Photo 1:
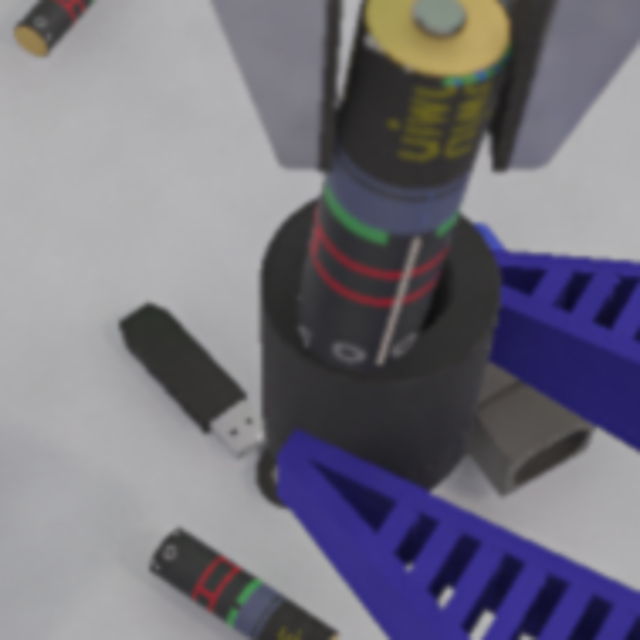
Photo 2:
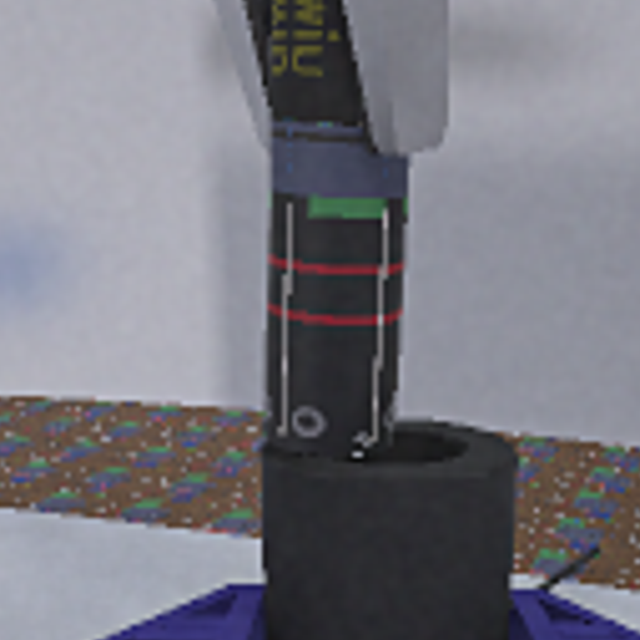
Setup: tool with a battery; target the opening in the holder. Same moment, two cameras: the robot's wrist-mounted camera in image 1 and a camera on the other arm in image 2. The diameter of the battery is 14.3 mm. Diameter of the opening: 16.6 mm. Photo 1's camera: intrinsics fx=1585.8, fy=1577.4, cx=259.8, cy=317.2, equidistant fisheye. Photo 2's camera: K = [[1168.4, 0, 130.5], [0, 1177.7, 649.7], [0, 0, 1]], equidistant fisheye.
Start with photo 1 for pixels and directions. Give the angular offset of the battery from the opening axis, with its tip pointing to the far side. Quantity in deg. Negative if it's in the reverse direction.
-1
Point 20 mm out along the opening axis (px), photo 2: [387, 261]
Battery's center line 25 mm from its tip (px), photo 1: [393, 188]

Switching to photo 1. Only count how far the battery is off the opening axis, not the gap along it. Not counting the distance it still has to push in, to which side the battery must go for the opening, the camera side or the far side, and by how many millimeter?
To the far side, 6.4 mm.

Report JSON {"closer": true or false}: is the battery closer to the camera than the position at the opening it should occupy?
{"closer": true}
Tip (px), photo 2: [327, 438]
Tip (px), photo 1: [357, 319]

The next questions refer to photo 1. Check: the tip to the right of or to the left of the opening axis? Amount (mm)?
2.2 mm left

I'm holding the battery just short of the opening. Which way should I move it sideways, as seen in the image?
Right.
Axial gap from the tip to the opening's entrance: 0.8 mm
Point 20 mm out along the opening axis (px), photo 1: [390, 176]
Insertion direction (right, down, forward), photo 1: [0.01, 0.53, 0.85]
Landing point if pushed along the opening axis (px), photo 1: [357, 323]

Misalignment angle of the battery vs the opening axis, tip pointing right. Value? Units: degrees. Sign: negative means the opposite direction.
-6

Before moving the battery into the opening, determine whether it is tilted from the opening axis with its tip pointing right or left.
Left
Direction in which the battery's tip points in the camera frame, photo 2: [0.01, 0.88, 0.48]
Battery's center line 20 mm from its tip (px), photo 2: [336, 256]
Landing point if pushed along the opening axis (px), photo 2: [327, 446]
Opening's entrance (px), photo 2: [389, 444]
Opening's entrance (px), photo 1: [380, 279]
